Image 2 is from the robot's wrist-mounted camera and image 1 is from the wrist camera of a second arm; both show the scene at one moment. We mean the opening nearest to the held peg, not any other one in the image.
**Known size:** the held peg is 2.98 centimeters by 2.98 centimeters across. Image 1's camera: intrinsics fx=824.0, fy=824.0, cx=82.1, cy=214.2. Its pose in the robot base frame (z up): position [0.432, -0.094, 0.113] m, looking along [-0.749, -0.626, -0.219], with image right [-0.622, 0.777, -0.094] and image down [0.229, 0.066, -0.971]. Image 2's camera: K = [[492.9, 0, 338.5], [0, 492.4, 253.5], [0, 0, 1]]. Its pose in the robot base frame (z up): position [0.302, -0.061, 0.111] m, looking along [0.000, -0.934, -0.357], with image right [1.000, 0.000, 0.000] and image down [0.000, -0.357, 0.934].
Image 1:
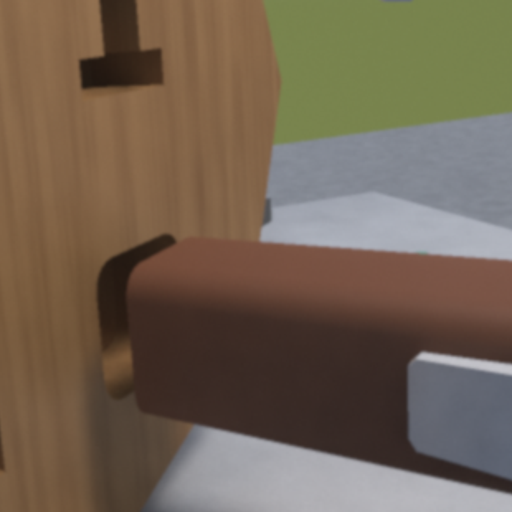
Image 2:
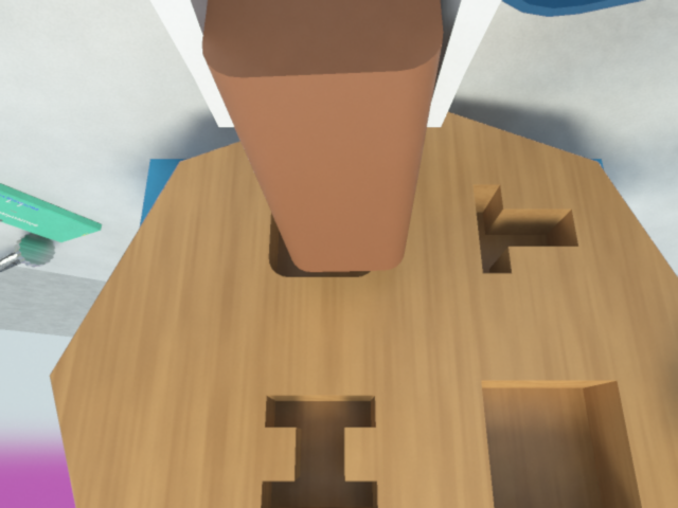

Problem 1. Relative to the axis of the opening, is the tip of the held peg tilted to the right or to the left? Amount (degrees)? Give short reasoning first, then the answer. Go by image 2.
Tip at (347,218)
50 mm back along its center line: (334,96)
If it were straight, that would be at (351,95)
The difference has a component of 17.6 px to the left
At about 5.79 px/mm, that's 17.6 / 5.79 = 3.0 mm
Its tail end leans asin(3.0 / 50) = 3° that way, so its tip points to the right
Answer: Right, 3°
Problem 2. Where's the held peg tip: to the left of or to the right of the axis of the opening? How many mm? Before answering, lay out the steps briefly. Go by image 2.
Tip at (347,218), opening at (322,227)
Gap along the axis ≈ 11.3 mm
Pushed straight in, it lands at (346,235)
Its miss has a component of 23.5 px to the right
Scale that way ≈ 3.45 px/mm
Offset = 23.5 / 3.45 = 6.8 mm
Answer: Right, 6.8 mm
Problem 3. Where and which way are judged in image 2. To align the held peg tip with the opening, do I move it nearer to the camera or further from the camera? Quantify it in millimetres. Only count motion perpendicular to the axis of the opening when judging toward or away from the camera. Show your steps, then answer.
Image 2: tip at (347,218), opening at (322,227)
Image 1: tip at (170,321), opening at (144,314)
Let g be the gap along the axis, d the offset away from image 2's camera, and s the offset to the right in image 2
s ≈ 6.8 mm
In image 2 it looks 1.9 mm out along the axis: 0.41 g + 0.91 d - 0.05 s = 1.9
In image 1 it looks 5.4 mm out along the axis: 0.83 g + 0.24 d - 0.5 s = 5.4
Solving: g = 11.4 mm, d = -2.7 mm
Answer: Further, 2.7 mm
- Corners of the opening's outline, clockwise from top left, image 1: (93,265), (177,227), (186,355), (107,409)
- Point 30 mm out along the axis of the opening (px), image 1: (273,336)
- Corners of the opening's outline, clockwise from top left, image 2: (272,181), (374,181), (377,277), (267,277)
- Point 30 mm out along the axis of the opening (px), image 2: (319,175)
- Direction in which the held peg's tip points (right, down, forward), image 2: [0.06, 0.35, 0.93]
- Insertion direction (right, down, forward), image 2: [0.00, 0.36, 0.93]
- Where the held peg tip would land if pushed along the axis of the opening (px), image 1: (124,313)
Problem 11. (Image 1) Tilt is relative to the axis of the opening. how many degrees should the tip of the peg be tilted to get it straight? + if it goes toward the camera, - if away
-3°
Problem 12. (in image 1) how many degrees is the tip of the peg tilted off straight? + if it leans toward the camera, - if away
+3°
